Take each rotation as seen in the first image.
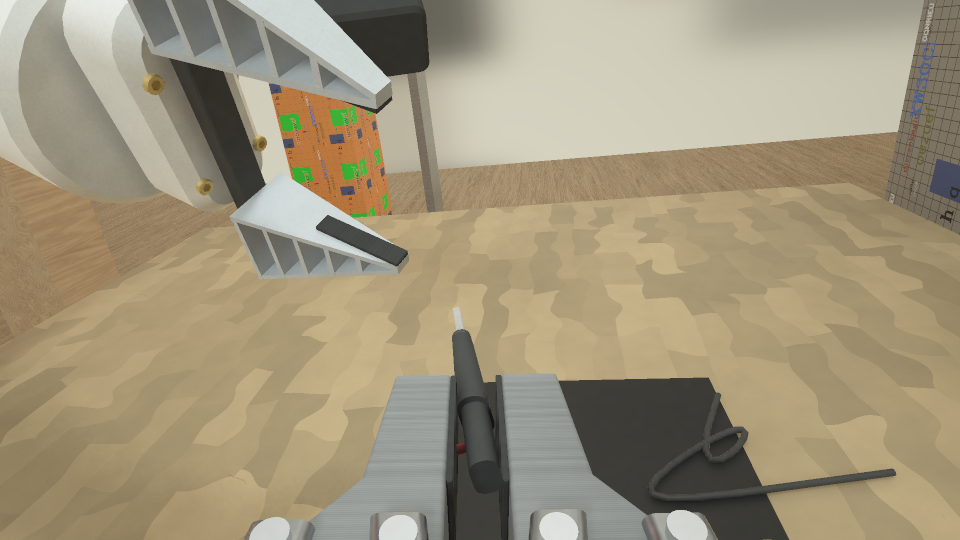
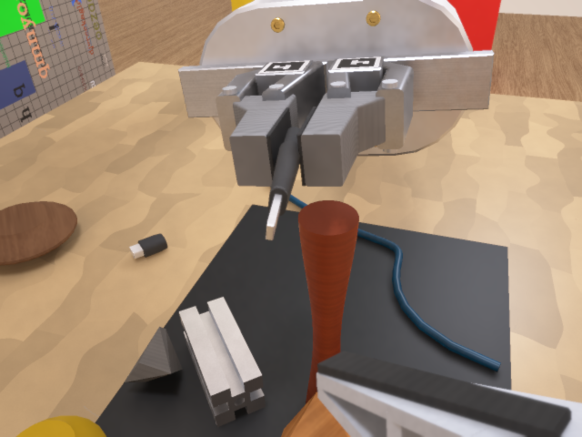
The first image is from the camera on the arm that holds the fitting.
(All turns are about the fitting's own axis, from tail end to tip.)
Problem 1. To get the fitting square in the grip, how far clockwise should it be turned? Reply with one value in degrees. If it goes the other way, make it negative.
13
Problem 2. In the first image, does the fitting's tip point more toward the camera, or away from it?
away
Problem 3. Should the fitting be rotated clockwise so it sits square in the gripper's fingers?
yes
